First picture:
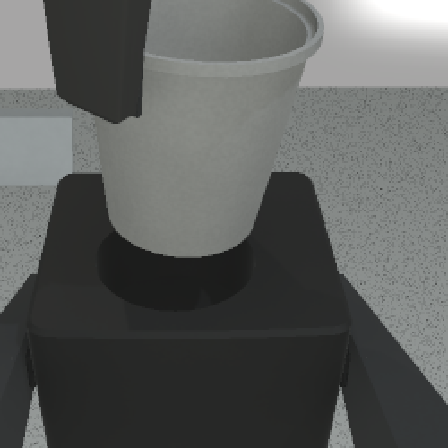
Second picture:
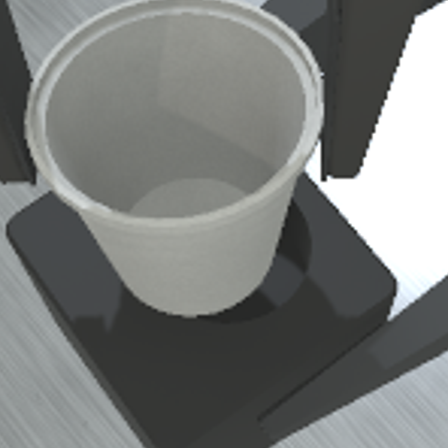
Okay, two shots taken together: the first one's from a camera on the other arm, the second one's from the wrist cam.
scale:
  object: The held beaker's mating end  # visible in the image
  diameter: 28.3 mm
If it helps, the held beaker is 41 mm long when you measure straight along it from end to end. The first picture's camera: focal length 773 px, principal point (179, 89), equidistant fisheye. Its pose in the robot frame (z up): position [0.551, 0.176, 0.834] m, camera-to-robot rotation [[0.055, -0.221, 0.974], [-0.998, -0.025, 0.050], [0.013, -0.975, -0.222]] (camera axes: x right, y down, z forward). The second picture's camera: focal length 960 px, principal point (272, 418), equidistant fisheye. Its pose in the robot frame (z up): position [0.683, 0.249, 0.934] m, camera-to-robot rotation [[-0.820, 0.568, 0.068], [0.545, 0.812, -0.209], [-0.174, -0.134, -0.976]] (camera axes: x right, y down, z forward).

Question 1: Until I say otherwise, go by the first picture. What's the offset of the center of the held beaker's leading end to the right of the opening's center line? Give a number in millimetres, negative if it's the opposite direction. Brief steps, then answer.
Leading end at (181, 210), opening at (175, 258)
Gap along the axis ≈ 6.9 mm
Pushed straight in, it lands at (181, 238)
Its miss has a component of 6.5 px to the right
Scale that way ≈ 5.19 px/mm
Offset = 6.5 / 5.19 = 1.3 mm
Answer: +1.3

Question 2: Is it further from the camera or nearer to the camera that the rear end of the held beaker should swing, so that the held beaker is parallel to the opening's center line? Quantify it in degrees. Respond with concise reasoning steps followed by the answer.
Leading end at (181, 210)
30 mm back along its center line: (193, 69)
If it were straight, that would be at (182, 66)
The difference has a component of 2.8 px nearer to the camera
At about 2.33 px/mm, that's 2.8 / 2.33 = 1.2 mm
Its rear end leans asin(1.2 / 30) = 2° that way, so its leading end points further from the camera
Answer: 2° further

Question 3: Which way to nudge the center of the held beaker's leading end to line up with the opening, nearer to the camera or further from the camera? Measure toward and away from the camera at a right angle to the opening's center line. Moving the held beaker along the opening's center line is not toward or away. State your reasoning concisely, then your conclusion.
The first picture: leading end at (181, 210), opening at (175, 258)
The second picture: leading end at (194, 243), opening at (228, 245)
Let g be the gap along the axis, d the offset away from the first picture's camera, and s the offset to the right in the first picture
s ≈ 1.2 mm
In the first picture it looks 9.3 mm out along the axis: 0.79 g + 0.61 d = 9.3
In the second picture it looks -6.0 mm across the axis (right is positive): -0.86 d - 0.52 s = -6.0
Solving: g = 6.9 mm, d = 6.3 mm
Answer: nearer
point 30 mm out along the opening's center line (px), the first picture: (174, 118)
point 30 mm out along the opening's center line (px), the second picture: (221, 164)
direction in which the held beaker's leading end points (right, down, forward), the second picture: [0.00, 0.33, 0.94]
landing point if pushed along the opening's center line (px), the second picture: (196, 259)

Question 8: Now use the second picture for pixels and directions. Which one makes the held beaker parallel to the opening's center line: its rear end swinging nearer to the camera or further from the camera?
nearer

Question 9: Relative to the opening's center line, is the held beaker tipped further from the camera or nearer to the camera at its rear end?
further
